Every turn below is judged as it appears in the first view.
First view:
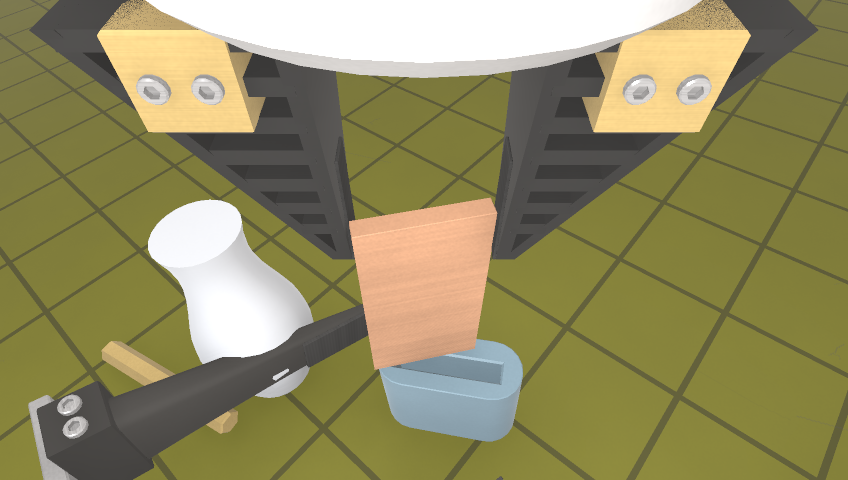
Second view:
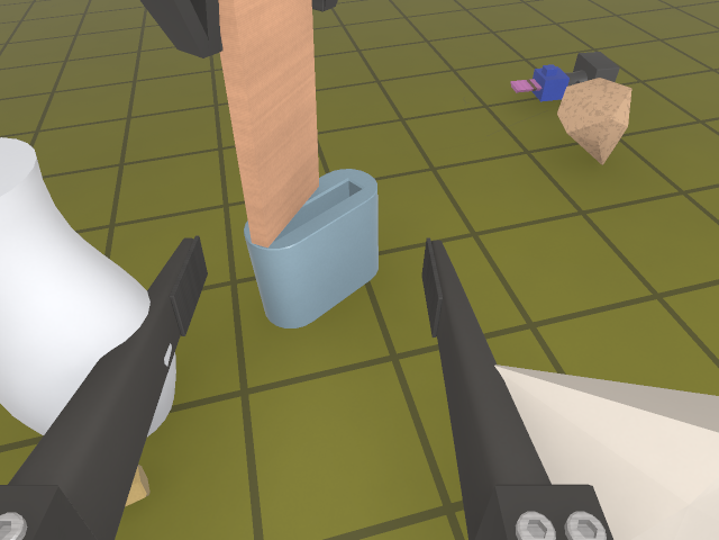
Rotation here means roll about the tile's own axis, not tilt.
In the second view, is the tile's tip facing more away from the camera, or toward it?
Away

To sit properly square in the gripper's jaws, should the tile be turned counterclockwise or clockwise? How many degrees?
Clockwise, 13°
